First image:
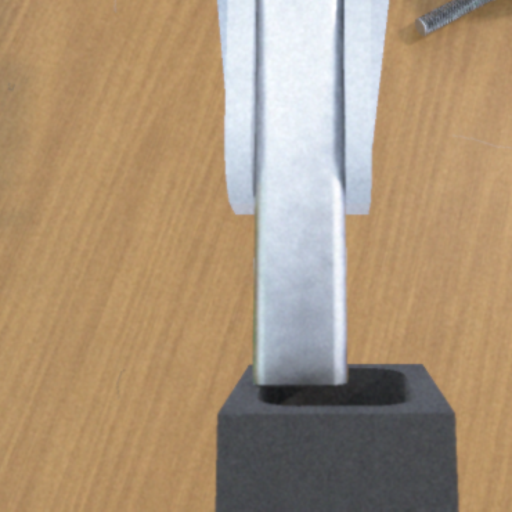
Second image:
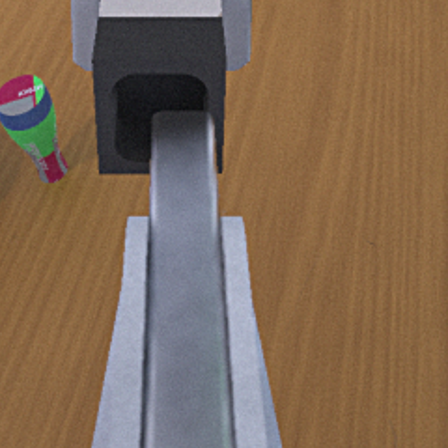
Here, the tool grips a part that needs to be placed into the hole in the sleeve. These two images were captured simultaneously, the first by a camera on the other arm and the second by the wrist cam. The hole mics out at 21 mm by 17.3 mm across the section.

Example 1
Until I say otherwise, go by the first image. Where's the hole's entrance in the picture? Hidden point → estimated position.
(335, 384)

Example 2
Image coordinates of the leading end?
(302, 375)

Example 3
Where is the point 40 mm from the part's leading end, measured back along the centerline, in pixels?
(301, 60)

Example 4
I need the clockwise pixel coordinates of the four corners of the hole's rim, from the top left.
(269, 368), (401, 367), (420, 405), (251, 406)

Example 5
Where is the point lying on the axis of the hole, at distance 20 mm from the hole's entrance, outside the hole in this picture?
(334, 211)

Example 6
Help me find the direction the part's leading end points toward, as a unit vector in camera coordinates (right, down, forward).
[0.01, 0.98, -0.18]

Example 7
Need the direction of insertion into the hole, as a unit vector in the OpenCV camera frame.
[0.01, 0.98, -0.18]

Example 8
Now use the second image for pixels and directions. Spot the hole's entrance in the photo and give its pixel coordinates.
(159, 119)

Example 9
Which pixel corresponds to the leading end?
(182, 140)

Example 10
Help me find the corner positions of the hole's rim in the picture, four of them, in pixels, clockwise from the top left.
(109, 73), (208, 73), (206, 162), (114, 162)

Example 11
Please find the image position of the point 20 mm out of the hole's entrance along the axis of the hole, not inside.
(158, 210)

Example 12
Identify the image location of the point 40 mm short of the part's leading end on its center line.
(186, 359)

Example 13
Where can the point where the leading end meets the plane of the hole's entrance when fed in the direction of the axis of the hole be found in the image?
(182, 140)

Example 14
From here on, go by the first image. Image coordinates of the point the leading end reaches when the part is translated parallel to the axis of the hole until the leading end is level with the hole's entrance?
(302, 376)

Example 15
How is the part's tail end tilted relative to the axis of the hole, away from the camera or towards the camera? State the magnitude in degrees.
0°

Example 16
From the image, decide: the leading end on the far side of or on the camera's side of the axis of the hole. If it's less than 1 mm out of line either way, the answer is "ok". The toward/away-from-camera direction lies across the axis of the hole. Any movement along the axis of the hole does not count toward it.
Far side

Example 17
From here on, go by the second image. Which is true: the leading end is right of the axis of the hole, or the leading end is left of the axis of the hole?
Right

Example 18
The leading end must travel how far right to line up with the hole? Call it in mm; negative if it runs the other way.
-4
